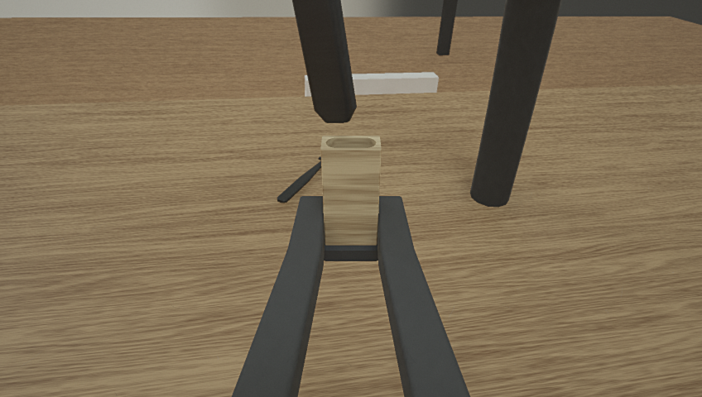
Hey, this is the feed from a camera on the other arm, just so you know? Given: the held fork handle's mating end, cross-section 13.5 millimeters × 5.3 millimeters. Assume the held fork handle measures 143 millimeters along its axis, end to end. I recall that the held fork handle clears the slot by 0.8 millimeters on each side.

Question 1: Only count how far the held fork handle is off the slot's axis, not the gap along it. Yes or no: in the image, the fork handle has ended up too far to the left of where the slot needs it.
Yes
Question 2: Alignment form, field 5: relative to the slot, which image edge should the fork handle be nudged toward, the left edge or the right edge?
Right edge
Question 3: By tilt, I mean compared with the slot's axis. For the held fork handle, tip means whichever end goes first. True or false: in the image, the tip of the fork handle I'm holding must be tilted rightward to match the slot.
False
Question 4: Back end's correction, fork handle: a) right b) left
a
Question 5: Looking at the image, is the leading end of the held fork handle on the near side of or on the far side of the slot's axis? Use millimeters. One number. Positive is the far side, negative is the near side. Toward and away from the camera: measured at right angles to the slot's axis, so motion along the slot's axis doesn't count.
3.4
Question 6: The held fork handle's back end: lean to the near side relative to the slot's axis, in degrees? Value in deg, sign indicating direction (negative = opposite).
-5
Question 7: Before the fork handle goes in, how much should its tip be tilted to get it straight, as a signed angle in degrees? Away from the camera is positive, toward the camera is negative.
+5°
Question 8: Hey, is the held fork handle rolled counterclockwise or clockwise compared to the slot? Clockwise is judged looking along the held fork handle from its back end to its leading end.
clockwise
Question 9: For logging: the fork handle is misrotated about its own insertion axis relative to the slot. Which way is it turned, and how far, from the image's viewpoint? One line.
clockwise 22 degrees
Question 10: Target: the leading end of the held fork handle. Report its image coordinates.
x=337, y=121
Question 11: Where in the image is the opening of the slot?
x=351, y=142
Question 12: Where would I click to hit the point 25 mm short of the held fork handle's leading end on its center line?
x=322, y=33
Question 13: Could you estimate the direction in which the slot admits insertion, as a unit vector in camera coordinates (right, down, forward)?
[0.00, 0.83, 0.56]
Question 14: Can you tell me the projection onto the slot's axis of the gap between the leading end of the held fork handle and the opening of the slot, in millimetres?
5.5 mm
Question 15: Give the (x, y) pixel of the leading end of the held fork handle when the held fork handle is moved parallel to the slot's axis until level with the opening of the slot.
x=337, y=137
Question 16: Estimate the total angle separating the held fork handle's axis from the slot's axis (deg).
10°
